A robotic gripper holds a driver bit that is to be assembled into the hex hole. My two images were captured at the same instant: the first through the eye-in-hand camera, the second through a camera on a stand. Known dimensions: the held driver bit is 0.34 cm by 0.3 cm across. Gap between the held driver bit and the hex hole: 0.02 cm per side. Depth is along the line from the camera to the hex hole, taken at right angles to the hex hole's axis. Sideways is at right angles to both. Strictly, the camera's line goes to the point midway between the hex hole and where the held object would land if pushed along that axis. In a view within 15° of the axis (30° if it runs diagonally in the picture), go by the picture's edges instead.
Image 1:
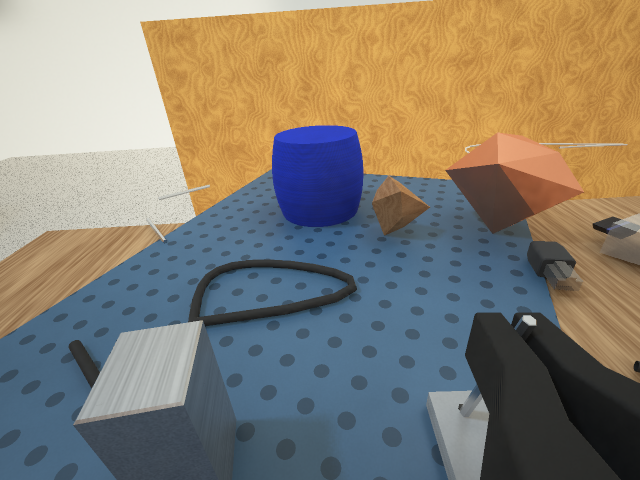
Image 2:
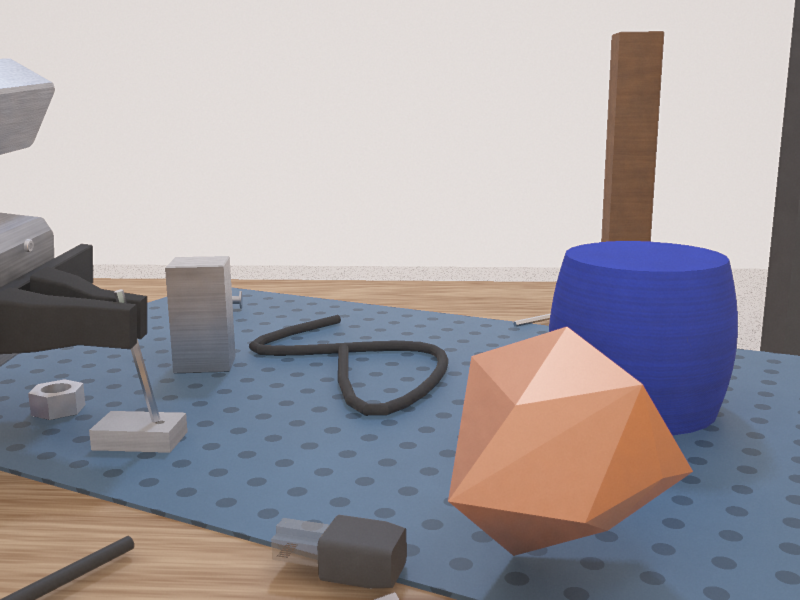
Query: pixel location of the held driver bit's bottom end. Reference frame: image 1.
(464, 412)
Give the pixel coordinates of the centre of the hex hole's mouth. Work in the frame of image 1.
(463, 408)
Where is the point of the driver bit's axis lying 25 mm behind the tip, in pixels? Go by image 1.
(489, 377)
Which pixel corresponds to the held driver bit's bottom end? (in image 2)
(156, 420)
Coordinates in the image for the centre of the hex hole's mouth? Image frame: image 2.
(160, 422)
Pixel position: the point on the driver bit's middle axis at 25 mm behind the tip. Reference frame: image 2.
(139, 361)
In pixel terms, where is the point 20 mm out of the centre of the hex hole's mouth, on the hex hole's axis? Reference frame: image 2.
(156, 373)
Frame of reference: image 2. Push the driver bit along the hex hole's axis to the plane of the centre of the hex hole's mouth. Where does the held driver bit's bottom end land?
(156, 421)
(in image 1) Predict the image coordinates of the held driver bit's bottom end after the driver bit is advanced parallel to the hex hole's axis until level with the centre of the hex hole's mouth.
(464, 413)
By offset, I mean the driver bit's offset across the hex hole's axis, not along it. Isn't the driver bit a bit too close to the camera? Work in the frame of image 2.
No
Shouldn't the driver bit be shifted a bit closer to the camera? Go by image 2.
Yes
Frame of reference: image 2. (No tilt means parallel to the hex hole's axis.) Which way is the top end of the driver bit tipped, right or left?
It's tipped left.
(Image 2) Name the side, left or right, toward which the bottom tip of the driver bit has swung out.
right
